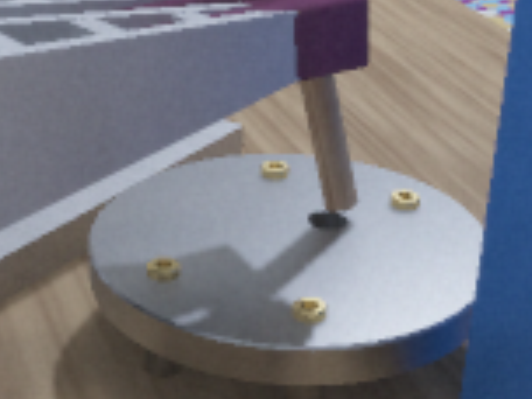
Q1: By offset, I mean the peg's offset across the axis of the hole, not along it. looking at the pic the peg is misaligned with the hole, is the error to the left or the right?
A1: to the right
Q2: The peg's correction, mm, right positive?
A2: -2 mm
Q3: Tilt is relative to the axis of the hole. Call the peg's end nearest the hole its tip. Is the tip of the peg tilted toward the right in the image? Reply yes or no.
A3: yes
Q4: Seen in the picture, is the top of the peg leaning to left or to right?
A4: left
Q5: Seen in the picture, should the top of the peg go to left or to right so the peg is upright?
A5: right
